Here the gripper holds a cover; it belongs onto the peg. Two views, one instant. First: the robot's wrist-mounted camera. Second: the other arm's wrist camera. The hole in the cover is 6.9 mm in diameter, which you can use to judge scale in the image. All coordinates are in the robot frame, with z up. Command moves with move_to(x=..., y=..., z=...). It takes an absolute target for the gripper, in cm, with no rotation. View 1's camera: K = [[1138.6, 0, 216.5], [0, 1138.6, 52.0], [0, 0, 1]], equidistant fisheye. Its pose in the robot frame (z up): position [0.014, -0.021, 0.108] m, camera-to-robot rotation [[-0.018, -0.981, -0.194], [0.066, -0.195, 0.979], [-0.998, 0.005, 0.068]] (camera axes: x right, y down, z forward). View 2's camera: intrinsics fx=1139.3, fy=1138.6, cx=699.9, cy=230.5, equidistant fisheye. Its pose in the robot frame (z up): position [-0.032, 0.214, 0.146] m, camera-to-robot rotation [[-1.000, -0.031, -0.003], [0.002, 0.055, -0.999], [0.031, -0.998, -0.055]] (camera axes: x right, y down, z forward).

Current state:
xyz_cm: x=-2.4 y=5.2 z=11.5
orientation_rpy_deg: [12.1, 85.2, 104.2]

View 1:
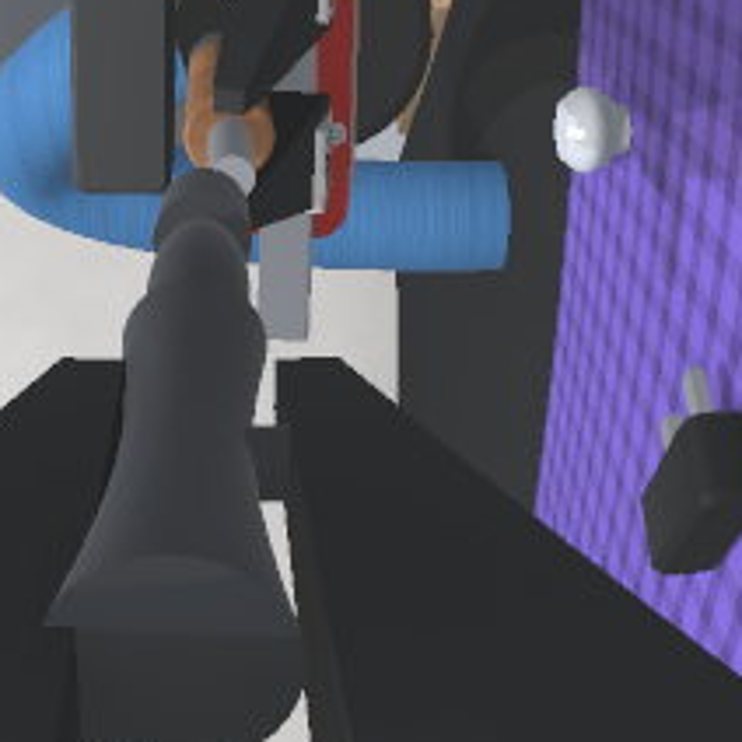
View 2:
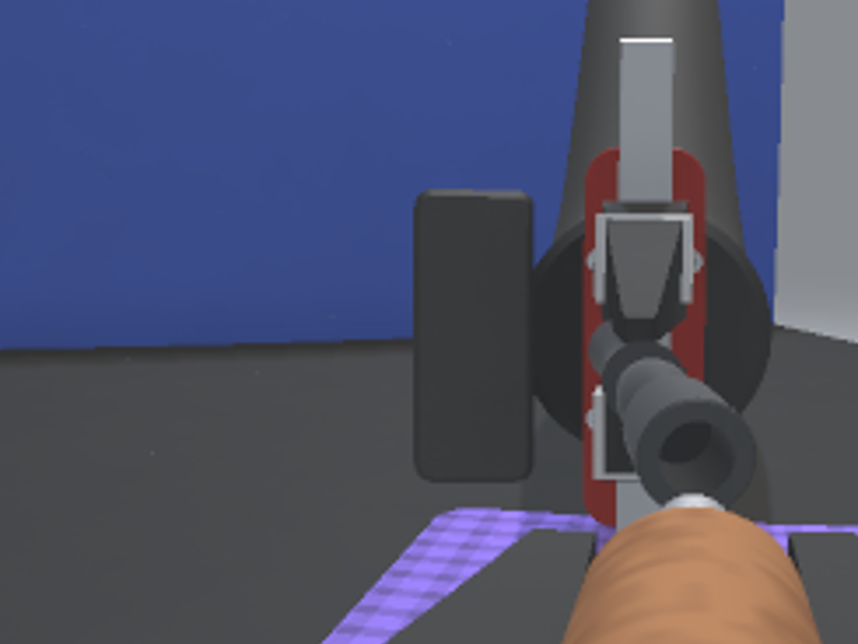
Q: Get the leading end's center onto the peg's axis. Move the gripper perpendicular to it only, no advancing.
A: move_to(x=-2.4, y=5.2, z=11.1)
